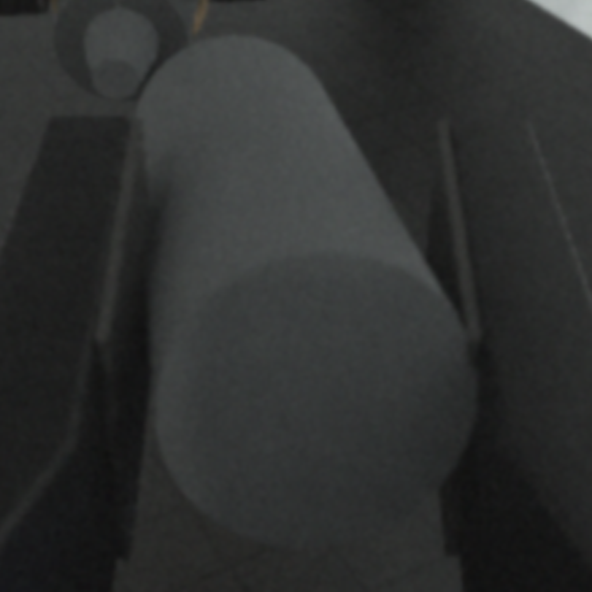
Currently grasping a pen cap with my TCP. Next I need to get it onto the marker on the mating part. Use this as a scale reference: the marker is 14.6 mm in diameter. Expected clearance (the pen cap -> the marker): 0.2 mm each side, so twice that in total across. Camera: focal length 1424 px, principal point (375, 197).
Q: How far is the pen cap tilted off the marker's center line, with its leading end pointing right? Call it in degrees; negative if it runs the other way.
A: -4
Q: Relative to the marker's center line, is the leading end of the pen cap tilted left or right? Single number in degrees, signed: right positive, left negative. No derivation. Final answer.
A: -4
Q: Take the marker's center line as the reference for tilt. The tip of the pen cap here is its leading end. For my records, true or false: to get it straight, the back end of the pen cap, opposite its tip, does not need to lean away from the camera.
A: False
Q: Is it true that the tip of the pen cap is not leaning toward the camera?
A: Yes
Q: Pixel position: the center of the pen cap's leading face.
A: (233, 132)
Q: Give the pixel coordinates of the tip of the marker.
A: (115, 79)
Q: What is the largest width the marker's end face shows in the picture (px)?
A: 47
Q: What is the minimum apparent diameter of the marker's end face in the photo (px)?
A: 41
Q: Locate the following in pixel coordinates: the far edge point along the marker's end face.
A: (114, 99)
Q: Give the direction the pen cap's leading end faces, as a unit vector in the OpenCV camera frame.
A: [-0.18, -0.32, 0.93]
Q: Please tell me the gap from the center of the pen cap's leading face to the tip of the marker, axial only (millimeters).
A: 8.8
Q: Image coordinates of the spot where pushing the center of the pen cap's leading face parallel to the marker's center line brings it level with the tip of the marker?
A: (234, 86)
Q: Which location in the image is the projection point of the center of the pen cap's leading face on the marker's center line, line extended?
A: (108, 124)
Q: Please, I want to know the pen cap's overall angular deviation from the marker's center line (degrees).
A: 15
